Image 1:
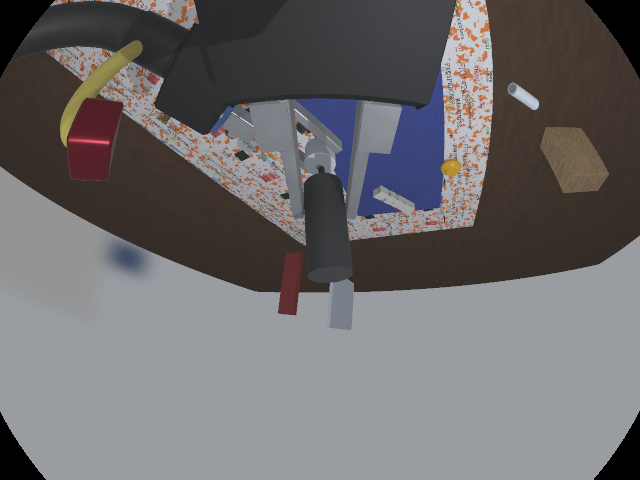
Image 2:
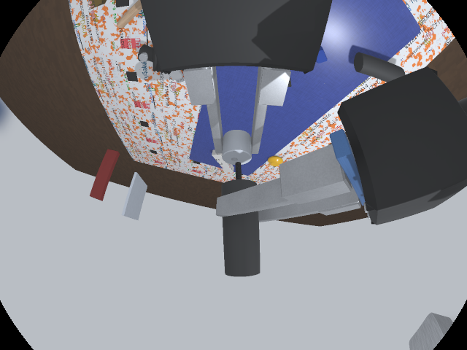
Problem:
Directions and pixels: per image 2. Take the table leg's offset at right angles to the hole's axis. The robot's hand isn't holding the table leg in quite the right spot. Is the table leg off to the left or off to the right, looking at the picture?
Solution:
It's off to the right.
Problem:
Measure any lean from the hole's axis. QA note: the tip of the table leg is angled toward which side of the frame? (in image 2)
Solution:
Left
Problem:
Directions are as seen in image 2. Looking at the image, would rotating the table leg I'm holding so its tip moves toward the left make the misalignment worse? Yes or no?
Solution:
Yes
